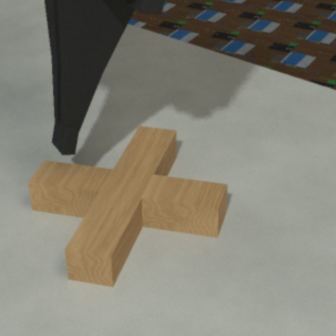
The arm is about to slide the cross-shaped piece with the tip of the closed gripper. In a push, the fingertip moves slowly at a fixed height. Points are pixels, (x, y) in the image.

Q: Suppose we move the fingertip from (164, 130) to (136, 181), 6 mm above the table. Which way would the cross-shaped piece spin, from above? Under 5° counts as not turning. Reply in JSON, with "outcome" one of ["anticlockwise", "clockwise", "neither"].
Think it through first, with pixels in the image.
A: In the image, it goes mostly down.
The center of mass is at (127, 197).
The push's line passes through the center of mass.
Pushing down, through the center of mass, slides it with almost no turn.
Answer: {"outcome": "neither"}
